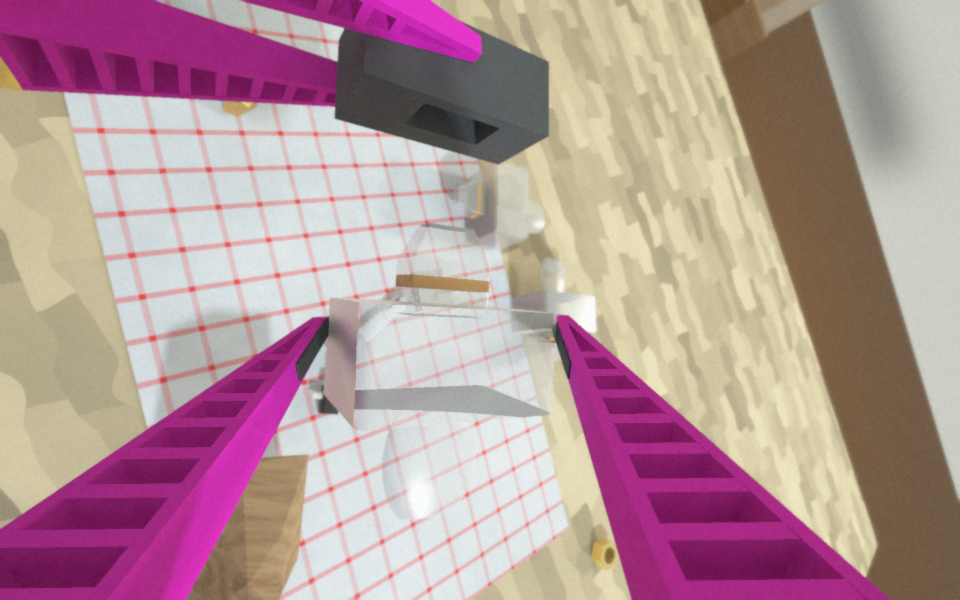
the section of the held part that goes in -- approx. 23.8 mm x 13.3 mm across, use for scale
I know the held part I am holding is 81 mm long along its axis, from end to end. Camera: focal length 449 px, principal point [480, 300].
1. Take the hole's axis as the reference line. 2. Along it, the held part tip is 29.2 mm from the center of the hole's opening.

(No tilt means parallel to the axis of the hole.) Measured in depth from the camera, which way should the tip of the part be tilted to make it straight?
Away from the camera
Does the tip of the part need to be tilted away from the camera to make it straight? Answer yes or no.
yes
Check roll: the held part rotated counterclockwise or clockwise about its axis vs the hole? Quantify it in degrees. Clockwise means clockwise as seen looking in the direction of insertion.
3° counterclockwise
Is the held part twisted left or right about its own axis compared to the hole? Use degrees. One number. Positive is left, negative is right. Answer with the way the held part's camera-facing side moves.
3
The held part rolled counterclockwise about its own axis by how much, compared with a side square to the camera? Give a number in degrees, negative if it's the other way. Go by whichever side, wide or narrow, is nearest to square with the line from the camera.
-25
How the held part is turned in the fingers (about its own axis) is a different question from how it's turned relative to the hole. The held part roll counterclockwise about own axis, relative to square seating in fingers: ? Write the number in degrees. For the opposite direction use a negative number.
-29
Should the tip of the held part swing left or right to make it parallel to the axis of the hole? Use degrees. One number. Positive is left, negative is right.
2
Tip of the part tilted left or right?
Right
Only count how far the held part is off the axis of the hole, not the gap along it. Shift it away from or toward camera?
Toward
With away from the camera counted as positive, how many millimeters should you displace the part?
-2.1 mm
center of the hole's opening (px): [452, 126]
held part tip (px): [446, 227]
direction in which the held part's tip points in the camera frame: [0.07, -1.00, 0.00]
